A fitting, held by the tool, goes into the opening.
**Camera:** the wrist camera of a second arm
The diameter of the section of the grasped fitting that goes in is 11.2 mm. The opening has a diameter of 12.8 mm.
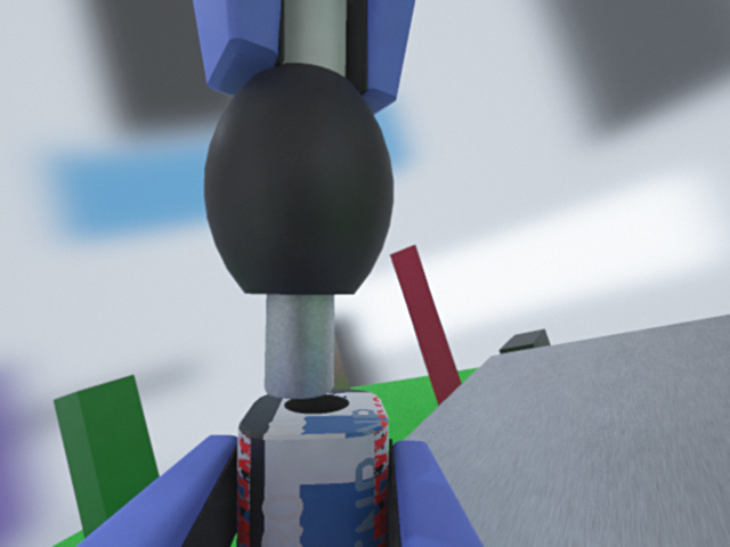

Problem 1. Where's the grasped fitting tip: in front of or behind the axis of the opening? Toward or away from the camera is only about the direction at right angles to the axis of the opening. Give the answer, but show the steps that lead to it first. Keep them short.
Tip at [299, 389], opening at [317, 403]
Gap along the axis ≈ 6.8 mm
Pushed straight in, it lands at [298, 431]
Its miss has a component of 26.6 px toward the viewer
Scale that way ≈ 1.84 px/mm
Offset = 26.6 / 1.84 = 14.5 mm
Final answer: in front
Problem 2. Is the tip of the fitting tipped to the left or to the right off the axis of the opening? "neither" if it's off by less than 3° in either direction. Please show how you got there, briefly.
Tip at [299, 389]
50 mm back along its center line: [304, 92]
If it were straight, that would be at [301, 92]
The difference has a component of 2.7 px to the right
At about 5.97 px/mm, that's 2.7 / 5.97 = 0.5 mm
Its tail end leans asin(0.5 / 50) = 1° that way, so its tip points to the left
Final answer: neither
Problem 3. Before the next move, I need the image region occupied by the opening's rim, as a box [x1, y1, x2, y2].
[285, 394, 348, 413]
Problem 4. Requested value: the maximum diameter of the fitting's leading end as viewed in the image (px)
66 px
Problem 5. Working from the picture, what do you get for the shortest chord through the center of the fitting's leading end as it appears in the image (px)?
17 px
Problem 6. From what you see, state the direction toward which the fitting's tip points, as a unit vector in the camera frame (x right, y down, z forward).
[-0.01, 1.00, -0.04]
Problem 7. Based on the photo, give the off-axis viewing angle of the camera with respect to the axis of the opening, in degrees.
73°
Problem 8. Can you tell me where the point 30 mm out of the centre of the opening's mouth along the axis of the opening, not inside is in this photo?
[318, 256]
